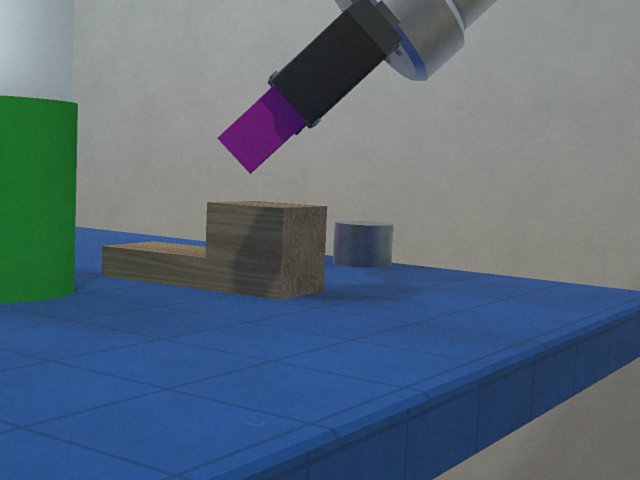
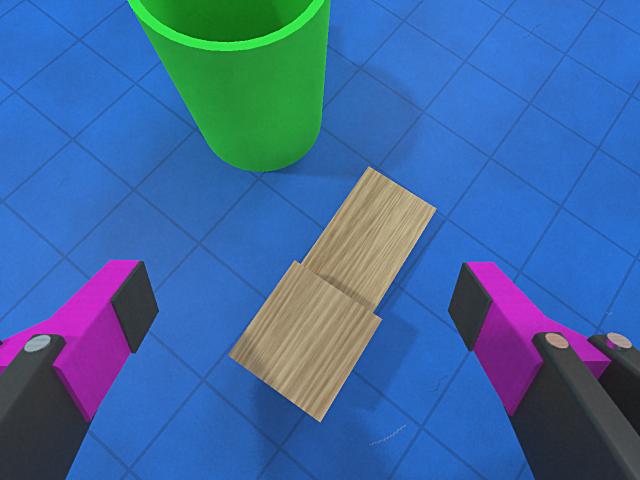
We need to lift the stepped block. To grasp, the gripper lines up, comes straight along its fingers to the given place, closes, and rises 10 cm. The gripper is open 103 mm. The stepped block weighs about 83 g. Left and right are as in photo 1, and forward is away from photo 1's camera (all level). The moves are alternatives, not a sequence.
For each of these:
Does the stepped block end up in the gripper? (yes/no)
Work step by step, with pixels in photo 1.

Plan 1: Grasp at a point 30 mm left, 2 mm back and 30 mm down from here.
Open fingertips: [182, 206] and [165, 218]
Their height above the table: 39 mm
Way in: clear.
The fingers overlap it by 19 mm from their tips.
They only catch its edge, so the first finger pushes it aside.
Answer: no

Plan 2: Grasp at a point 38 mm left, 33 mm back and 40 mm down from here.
Open fingertips: [157, 227] and [132, 246]
Their height above the table: 29 mm
Way in: clear.
The fingers overlap it by 33 mm from their tips.
They only catch its edge, so the first finger pushes it aside.
Answer: no
